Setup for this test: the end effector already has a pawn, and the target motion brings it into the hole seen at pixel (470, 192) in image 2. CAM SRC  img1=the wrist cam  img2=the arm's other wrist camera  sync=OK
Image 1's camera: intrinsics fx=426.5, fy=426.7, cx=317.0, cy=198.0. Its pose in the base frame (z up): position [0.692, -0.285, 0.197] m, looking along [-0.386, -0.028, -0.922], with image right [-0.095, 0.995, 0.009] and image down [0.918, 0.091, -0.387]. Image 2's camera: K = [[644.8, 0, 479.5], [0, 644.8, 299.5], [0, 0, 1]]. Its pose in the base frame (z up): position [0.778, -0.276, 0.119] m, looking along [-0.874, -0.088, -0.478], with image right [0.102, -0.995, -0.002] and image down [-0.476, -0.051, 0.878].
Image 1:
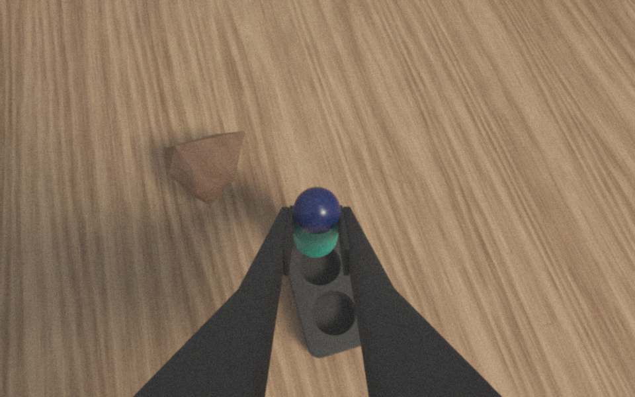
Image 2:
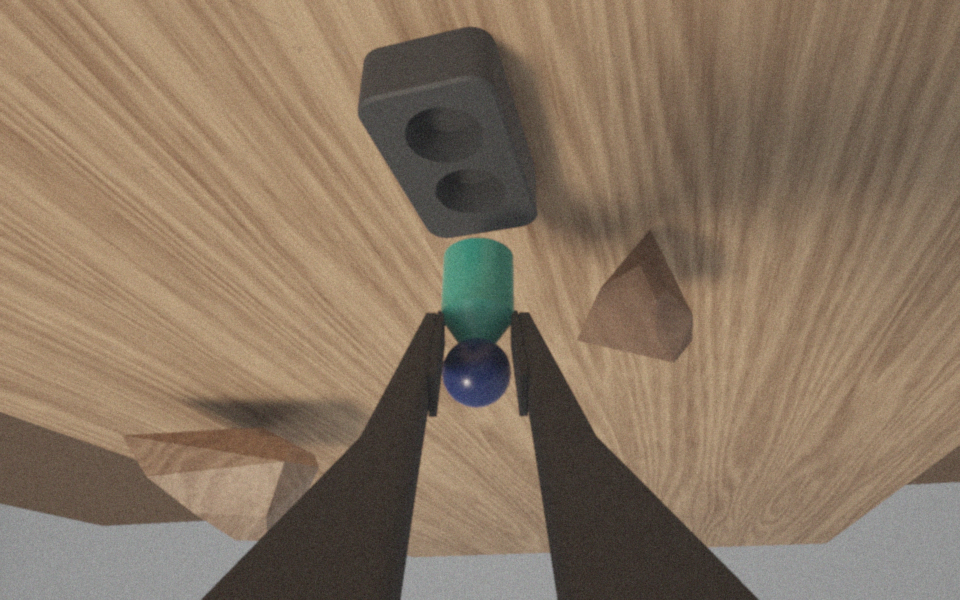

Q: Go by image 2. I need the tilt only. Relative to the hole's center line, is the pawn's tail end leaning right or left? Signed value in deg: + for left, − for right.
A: 1
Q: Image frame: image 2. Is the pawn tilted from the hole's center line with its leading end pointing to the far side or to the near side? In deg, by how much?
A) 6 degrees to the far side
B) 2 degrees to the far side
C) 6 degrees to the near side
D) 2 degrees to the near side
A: B
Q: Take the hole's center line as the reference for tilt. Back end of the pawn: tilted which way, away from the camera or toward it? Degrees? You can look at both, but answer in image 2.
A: Toward the camera, 2°
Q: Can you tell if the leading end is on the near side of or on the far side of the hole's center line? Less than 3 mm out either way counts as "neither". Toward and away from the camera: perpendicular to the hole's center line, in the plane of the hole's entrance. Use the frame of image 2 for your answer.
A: far side
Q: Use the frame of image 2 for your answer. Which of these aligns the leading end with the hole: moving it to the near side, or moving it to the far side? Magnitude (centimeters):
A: 0.83 cm to the near side
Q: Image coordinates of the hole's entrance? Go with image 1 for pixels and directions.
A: (320, 264)
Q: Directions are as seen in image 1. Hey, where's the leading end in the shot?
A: (315, 236)
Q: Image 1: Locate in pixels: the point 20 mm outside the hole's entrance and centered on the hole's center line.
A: (320, 252)
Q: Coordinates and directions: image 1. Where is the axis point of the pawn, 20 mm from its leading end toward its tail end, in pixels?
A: (316, 221)
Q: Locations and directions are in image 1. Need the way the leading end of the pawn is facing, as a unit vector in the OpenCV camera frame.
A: [-0.02, 0.35, 0.94]
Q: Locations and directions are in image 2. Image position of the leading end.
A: (478, 256)
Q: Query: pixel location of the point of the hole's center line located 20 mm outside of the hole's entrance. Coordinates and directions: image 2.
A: (469, 258)
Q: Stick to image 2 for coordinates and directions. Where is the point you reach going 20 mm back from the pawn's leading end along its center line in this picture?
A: (477, 325)
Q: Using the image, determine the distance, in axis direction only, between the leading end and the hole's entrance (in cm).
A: 1.43
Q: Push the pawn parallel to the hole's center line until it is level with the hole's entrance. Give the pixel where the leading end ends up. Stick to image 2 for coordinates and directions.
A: (478, 211)
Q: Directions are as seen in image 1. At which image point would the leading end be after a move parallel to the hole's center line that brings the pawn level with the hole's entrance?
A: (315, 246)
